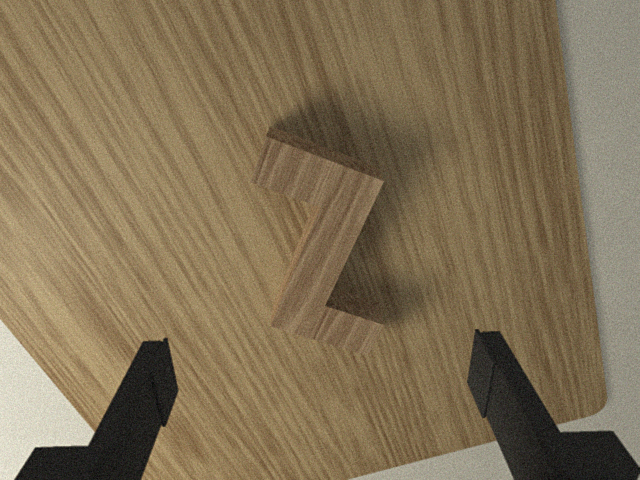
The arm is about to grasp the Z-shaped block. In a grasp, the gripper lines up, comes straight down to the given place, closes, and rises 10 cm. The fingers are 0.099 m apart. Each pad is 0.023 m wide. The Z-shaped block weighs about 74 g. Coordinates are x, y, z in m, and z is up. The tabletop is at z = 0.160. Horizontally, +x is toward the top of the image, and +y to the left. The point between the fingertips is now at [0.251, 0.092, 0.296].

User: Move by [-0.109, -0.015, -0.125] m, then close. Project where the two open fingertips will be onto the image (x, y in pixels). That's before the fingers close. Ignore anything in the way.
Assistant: [268, 363] and [412, 359]

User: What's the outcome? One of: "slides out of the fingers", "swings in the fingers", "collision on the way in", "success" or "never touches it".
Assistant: never touches it

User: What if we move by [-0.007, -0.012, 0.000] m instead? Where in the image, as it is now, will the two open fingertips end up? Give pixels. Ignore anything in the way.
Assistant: [210, 380] and [501, 372]

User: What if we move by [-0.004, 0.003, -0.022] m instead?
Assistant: [182, 333] and [443, 326]
